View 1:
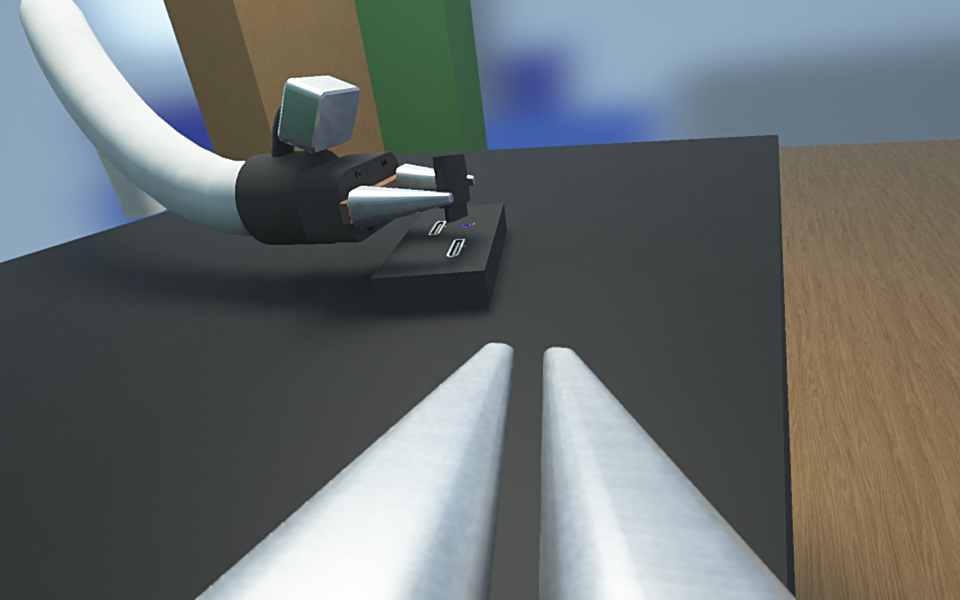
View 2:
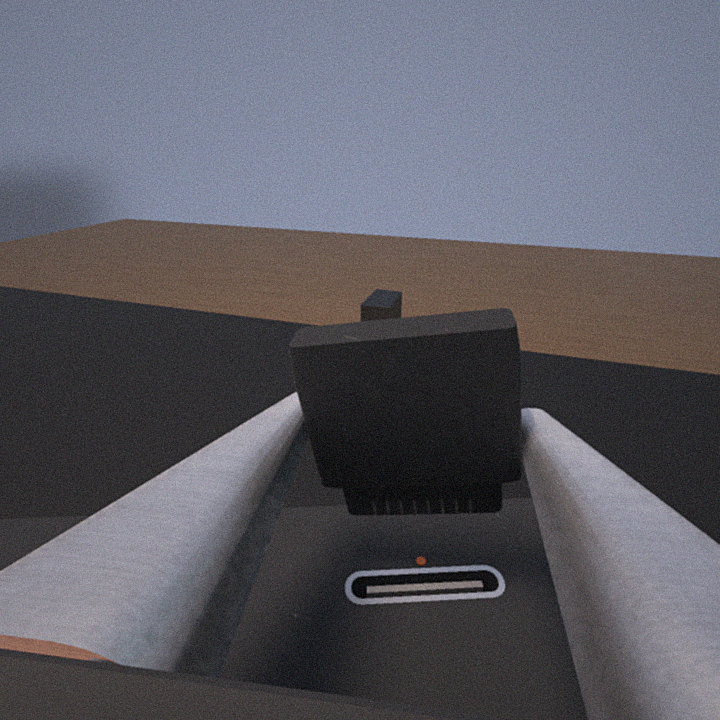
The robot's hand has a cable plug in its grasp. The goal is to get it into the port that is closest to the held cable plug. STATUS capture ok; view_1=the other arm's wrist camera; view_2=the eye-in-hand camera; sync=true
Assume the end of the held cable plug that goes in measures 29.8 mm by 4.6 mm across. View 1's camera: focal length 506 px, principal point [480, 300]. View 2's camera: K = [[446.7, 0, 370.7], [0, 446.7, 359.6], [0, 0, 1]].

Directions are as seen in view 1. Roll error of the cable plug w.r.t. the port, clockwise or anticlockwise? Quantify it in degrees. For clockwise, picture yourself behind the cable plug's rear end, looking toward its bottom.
10° clockwise
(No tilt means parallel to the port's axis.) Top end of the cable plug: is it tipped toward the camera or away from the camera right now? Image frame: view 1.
away
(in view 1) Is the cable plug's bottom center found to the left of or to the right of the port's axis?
Right
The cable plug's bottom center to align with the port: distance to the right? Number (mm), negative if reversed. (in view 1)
-3.6
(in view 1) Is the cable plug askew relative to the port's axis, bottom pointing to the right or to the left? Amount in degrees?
1° left
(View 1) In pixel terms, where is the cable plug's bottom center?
[457, 219]
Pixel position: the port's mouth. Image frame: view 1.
[456, 247]
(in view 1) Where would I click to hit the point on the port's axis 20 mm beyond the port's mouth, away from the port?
[451, 216]
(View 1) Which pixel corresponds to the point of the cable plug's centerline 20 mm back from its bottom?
[453, 186]
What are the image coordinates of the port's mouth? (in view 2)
[425, 584]
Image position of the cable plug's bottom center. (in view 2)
[423, 506]
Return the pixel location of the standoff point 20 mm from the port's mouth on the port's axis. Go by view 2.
[432, 510]
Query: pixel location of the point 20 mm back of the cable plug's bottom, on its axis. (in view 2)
[411, 422]
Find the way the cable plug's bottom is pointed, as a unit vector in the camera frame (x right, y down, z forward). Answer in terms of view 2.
[0.15, 0.88, 0.46]
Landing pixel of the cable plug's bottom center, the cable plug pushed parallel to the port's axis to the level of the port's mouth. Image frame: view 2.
[418, 569]
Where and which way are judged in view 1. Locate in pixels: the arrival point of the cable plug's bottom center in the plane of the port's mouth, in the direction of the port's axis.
[461, 246]
